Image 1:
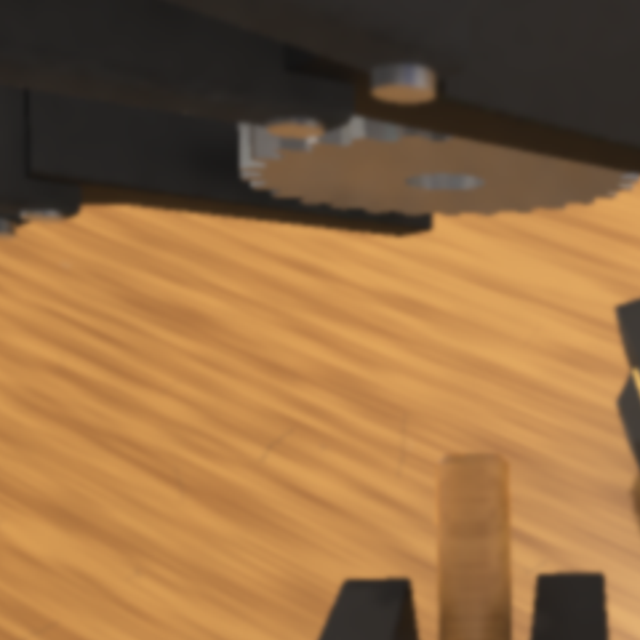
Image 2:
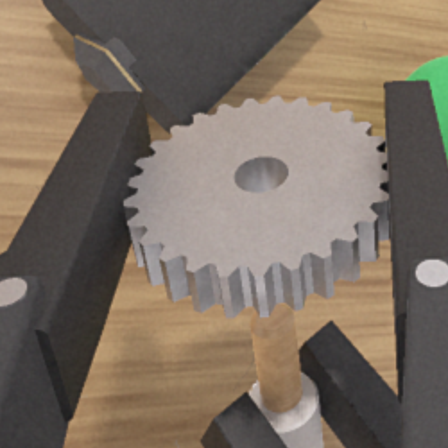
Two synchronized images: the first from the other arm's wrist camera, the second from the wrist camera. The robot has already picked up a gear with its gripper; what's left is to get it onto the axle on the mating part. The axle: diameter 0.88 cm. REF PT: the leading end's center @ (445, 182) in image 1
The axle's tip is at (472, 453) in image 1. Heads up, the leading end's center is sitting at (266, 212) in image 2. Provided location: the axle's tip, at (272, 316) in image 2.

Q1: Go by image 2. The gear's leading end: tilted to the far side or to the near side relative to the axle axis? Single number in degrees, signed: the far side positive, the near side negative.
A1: 0
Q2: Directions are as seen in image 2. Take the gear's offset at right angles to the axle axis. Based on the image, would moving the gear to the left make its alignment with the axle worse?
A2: No
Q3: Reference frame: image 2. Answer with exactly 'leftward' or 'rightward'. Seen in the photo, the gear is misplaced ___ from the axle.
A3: rightward
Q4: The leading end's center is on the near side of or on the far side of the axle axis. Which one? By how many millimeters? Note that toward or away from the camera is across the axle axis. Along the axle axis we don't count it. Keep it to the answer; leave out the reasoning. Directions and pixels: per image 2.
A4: near side, 5.3 mm
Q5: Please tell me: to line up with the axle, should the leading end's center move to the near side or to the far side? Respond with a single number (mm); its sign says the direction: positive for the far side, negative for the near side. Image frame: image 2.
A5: +5.3
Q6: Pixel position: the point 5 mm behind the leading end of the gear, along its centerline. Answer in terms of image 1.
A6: (444, 138)
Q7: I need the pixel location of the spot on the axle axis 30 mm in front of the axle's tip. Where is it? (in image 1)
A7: (468, 204)
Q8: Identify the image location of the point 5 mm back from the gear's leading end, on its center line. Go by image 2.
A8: (263, 190)
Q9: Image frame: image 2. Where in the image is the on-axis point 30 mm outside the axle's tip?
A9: (257, 200)
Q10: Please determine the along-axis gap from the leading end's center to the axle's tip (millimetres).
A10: 31.6 mm
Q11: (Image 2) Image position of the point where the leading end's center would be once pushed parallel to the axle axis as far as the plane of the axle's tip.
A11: (281, 336)
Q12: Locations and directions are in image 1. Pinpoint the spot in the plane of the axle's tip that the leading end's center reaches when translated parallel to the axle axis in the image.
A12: (450, 454)
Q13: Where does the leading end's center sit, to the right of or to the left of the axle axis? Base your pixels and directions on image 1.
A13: left
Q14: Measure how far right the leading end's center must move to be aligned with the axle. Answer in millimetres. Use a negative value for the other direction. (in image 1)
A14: +2.6
